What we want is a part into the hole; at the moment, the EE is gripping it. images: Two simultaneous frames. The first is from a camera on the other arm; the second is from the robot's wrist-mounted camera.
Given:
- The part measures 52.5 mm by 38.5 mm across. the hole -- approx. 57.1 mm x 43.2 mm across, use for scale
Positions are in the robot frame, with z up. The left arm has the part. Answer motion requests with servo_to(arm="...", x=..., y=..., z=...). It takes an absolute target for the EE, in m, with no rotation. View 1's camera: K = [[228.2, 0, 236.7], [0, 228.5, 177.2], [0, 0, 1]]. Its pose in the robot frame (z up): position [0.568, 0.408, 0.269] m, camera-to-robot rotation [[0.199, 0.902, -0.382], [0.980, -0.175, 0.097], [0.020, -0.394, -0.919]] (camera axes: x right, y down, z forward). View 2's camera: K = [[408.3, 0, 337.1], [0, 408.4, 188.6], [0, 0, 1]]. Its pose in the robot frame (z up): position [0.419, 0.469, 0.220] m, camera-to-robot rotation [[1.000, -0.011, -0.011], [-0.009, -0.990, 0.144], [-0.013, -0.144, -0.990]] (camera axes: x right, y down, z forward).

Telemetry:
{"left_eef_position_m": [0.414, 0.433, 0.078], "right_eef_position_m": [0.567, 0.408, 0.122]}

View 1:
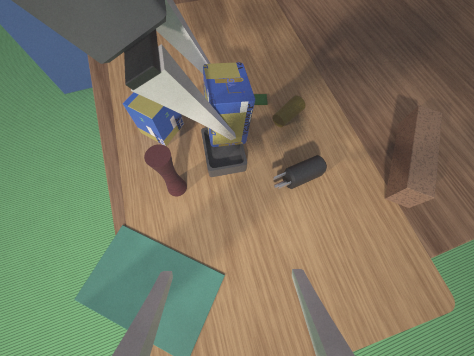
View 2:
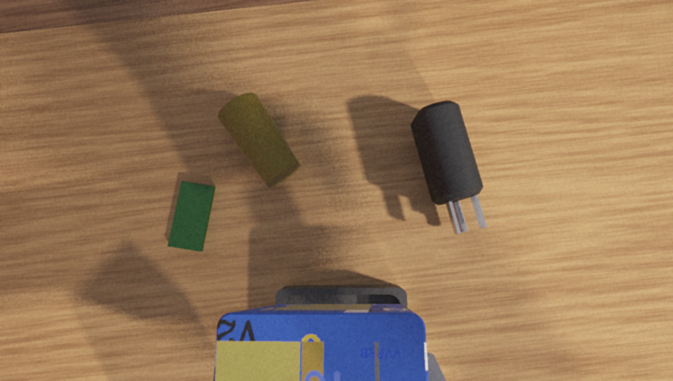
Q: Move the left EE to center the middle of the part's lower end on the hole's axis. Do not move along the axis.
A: servo_to(arm="left", x=0.414, y=0.430, z=0.078)
